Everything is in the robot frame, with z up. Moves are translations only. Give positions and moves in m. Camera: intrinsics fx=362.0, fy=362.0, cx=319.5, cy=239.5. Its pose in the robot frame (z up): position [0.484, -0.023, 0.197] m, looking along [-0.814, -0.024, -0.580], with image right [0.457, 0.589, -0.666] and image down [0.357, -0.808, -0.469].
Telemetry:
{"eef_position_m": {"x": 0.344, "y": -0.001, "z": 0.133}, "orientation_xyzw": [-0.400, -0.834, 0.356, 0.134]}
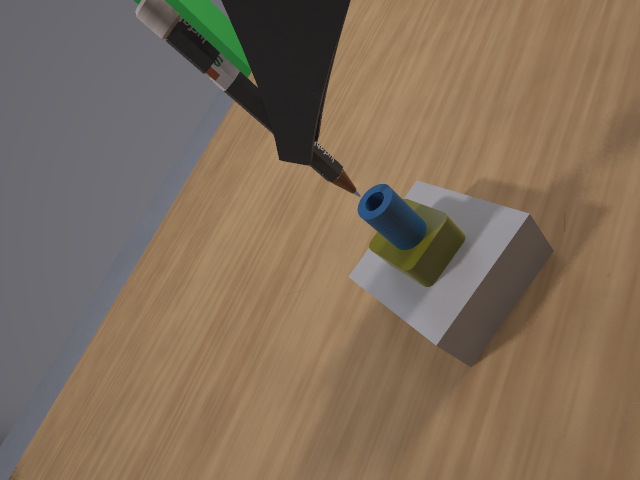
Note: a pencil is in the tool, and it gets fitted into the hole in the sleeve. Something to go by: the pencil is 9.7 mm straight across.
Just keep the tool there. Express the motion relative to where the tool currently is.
{"x": 0.000, "y": 0.000, "z": 0.000}
